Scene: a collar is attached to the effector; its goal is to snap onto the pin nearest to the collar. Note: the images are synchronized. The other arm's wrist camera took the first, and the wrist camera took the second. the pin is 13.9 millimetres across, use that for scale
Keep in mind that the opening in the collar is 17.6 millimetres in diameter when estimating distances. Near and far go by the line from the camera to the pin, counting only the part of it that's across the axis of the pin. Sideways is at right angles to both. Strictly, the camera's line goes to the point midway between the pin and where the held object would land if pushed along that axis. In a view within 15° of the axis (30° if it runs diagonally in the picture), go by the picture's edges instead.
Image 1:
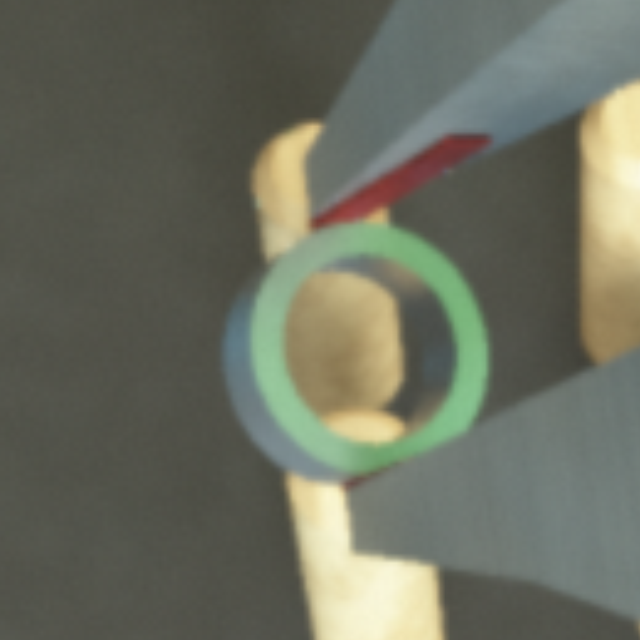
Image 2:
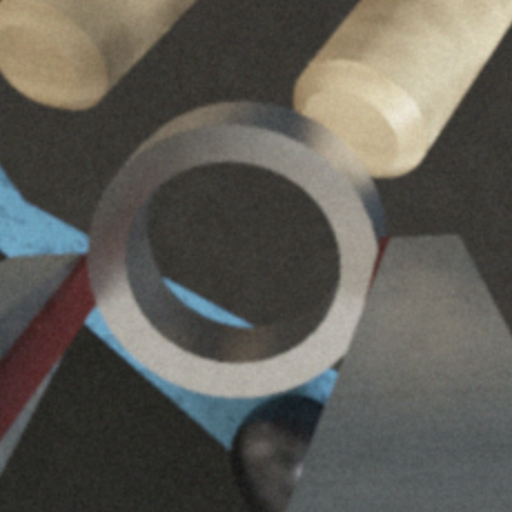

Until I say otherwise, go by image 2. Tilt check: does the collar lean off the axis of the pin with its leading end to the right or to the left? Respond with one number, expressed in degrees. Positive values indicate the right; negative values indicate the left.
-4
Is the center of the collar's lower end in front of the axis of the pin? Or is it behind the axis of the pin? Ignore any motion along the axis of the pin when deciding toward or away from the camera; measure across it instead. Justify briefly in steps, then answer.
Image 2: leading end at (249, 232), pin at (350, 132)
Image 1: leading end at (339, 362), pin at (355, 461)
Let g be the gap along the axis, d the offset away from image 2's camera, and s the offset to the right in image 2
s ≈ -2.0 mm
In image 2 it looks 12.1 mm out along the axis: 0.74 g + 0.67 d + 0.01 s = 12.1
In image 1 it looks -0.2 mm across the axis (right is positive): -0.83 d - 0.56 s = -0.2
Solving: g = 14.9 mm, d = 1.6 mm
So: Behind
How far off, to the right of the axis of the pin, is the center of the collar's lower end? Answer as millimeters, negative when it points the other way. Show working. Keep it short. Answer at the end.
Leading end at (249, 232), pin at (350, 132)
Gap along the axis ≈ 14.8 mm
Pushed straight on, it lands at (326, 129)
Its miss has a component of 20.9 px to the left
Scale that way ≈ 10.7 px/mm
Offset = 20.9 / 10.7 = 2.0 mm
So: -2.0
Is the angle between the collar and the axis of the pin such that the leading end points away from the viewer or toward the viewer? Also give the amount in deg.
32° away
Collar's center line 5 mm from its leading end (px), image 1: (359, 353)
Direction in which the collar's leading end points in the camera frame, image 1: [-0.35, 0.28, 0.90]
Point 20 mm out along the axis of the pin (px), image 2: (245, 277)
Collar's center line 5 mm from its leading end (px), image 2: (239, 252)
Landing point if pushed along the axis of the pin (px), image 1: (350, 439)
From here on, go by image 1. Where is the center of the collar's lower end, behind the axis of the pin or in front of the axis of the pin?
Behind
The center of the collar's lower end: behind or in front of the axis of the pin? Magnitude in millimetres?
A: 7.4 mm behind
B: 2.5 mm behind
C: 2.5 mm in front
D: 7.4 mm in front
B
